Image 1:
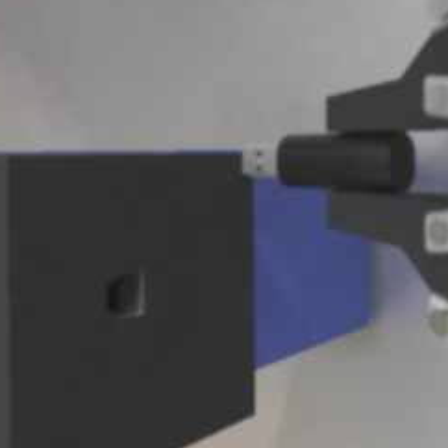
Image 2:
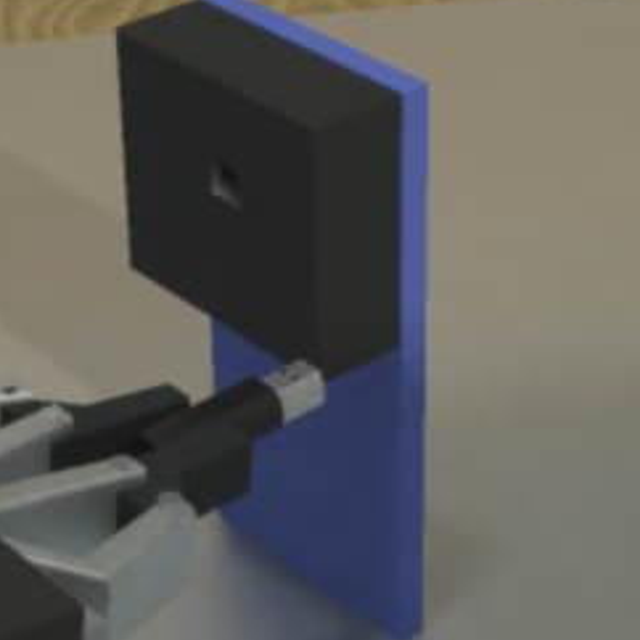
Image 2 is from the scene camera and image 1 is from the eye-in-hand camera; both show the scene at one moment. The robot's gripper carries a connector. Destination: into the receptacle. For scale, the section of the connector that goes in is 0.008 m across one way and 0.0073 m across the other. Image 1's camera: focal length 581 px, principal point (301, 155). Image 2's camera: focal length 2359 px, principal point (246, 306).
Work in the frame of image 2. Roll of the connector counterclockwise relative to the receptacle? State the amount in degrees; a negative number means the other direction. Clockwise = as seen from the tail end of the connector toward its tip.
0

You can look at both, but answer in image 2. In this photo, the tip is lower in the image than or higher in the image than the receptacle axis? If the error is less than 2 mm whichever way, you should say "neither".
Lower

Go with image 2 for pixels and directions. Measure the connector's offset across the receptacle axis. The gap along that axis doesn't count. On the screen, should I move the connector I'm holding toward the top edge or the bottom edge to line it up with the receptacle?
top

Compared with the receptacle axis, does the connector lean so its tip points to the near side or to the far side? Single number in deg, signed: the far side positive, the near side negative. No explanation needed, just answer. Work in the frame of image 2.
-1

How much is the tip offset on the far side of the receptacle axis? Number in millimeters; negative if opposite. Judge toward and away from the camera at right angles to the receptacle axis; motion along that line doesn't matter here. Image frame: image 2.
-0.4
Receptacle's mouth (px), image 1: (125, 296)
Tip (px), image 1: (253, 160)
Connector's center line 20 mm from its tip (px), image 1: (317, 161)
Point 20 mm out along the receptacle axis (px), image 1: (188, 315)
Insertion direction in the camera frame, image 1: [-0.74, 0.00, 0.67]
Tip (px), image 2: (311, 379)
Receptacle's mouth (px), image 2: (225, 183)
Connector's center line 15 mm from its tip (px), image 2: (254, 407)
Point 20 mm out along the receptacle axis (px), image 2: (146, 214)
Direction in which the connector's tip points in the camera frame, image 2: [0.77, -0.37, 0.52]
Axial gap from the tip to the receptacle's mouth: 0.2 mm
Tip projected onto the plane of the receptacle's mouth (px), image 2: (312, 378)
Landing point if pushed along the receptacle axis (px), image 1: (252, 160)

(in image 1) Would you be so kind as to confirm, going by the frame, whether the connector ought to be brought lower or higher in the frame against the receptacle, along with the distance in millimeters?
Lower, 32.5 mm

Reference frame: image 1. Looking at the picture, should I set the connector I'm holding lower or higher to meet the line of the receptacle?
lower
